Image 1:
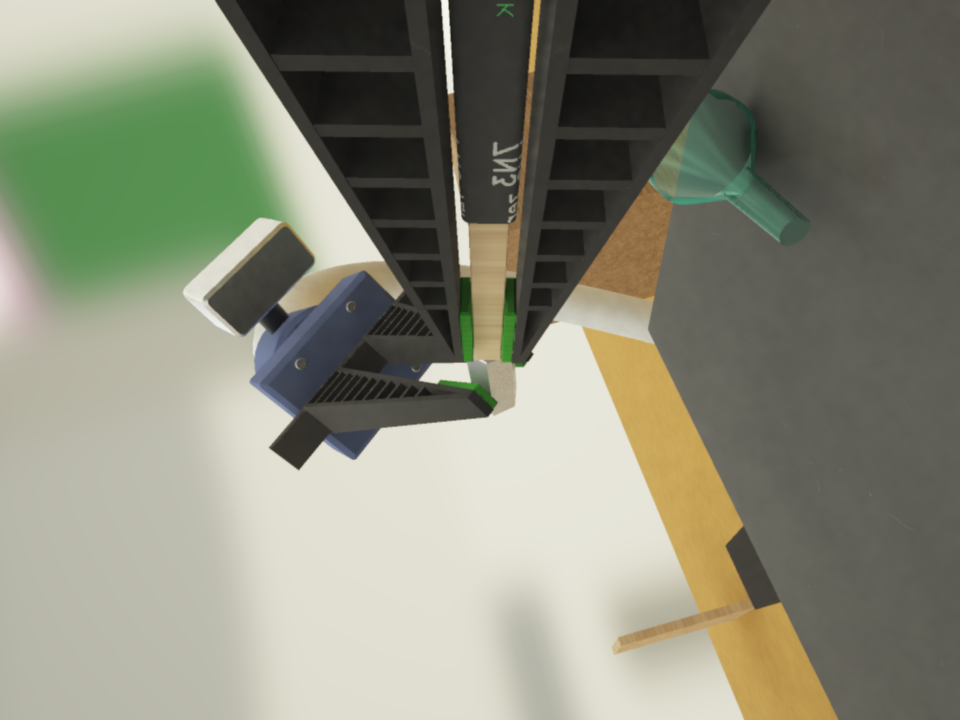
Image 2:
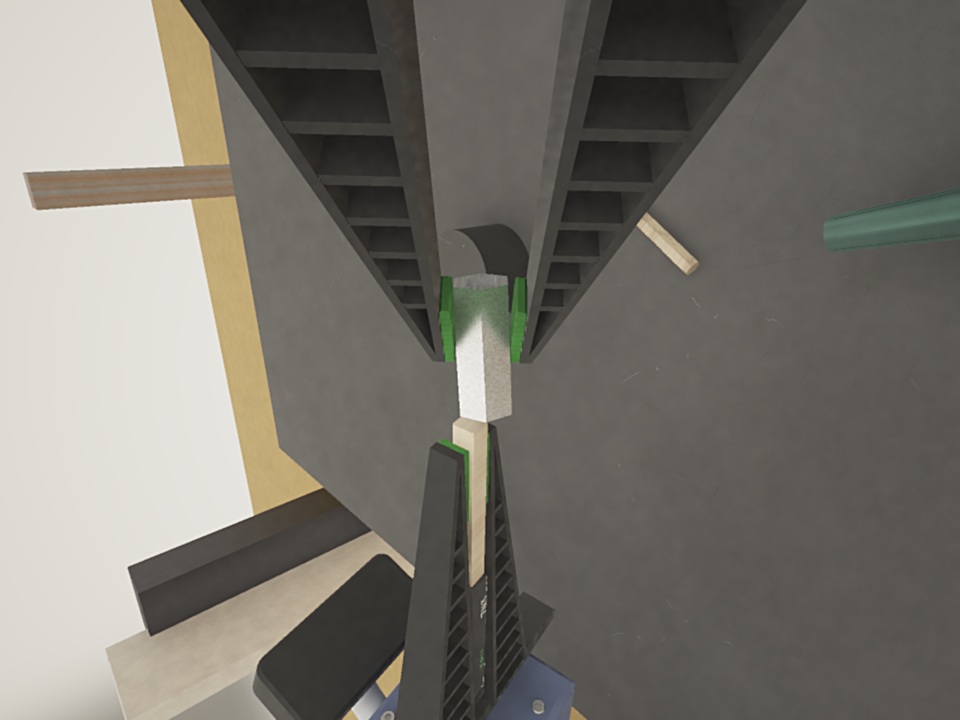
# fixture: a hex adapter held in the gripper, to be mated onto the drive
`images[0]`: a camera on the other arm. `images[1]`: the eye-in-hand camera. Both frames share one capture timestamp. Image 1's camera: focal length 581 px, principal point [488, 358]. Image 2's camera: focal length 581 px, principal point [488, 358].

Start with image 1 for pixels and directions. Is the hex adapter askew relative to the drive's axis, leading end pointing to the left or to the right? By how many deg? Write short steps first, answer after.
Leading end at [488, 340]
30 mm back along its center line: [496, 393]
If it were straight, that would be at [488, 381]
The difference has a component of 7.9 px to the right
At about 3.35 px/mm, that's 7.9 / 3.35 = 2.4 mm
Its rear end leans asin(2.4 / 30) = 5° that way, so its leading end points to the left
Final answer: 5° left
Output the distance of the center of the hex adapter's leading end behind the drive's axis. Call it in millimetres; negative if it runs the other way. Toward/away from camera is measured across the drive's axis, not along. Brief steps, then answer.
Image 1: leading end at [488, 340], drive at [487, 347]
Image 2: leading end at [486, 409], drive at [470, 422]
Let g be the gap along the axis, d the offset away from image 1's camera, and s the offset to the right in image 1
s ≈ 0.3 mm
In image 1 it looks -1.8 mm out along the axis: 0.4 g - 0.92 d = -1.8
In image 2 it looks 3.0 mm out along the axis: 0.8 g - 0.35 d + 0.49 s = 3.0
Solving: g = 5.5 mm, d = 4.3 mm
Final answer: 4.3
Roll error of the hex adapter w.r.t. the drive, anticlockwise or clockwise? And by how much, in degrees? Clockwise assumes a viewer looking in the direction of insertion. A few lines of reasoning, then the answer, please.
Across its leading end, its midline runs from [468, 329] to [509, 352]
Matched to the drive, that would run from [463, 341] to [513, 339]
So it's rolled about 34° anticlockwise
Final answer: 34° anticlockwise
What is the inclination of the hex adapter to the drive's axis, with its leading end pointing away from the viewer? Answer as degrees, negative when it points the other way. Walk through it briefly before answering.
Leading end at [488, 340]
30 mm back along its center line: [496, 393]
If it were straight, that would be at [488, 381]
The difference has a component of 12.2 px toward the viewer
At about 3.16 px/mm, that's 12.2 / 3.16 = 3.9 mm
Its rear end leans asin(3.9 / 30) = 7° that way, so its leading end points away from the viewer
Final answer: 7
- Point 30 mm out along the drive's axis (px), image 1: [487, 389]
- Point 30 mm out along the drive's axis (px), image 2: [471, 311]
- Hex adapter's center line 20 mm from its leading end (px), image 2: [482, 329]
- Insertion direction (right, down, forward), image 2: [-0.02, 0.86, 0.51]
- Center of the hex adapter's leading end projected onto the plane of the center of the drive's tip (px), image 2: [485, 428]
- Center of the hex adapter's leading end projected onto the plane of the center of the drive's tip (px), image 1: [488, 331]
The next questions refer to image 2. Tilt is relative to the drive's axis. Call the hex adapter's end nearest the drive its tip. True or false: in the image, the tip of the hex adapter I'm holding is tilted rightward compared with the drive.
True
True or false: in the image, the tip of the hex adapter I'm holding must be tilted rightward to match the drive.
False
